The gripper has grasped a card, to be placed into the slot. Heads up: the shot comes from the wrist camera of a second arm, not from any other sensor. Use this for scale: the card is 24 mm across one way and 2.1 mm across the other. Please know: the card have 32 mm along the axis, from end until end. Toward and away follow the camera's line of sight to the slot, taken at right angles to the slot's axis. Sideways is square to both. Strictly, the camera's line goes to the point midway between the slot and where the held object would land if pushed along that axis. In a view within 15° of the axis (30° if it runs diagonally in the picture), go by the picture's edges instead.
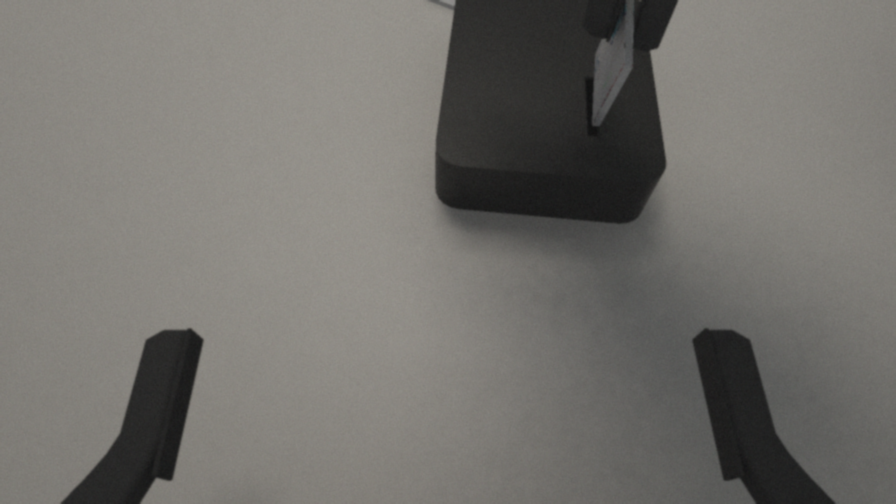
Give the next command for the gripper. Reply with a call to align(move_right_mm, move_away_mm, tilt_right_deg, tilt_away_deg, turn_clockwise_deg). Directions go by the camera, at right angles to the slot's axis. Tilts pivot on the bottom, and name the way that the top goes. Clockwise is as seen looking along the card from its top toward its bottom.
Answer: align(0.0, -2.7, -4, 18, 0)
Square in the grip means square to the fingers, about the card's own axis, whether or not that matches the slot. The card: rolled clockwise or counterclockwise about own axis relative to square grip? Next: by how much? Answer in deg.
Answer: 19° counterclockwise
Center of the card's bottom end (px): (597,90)
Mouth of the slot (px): (592,105)
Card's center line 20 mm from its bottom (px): (615,51)
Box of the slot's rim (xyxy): [586, 77, 598, 135]
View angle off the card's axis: 32°
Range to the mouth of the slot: 18.0 cm
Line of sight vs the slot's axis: 48°
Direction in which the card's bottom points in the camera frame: [0.02, 0.23, 0.97]
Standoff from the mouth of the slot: 3.9 mm
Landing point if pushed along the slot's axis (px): (594,99)
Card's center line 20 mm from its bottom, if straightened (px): (615,33)
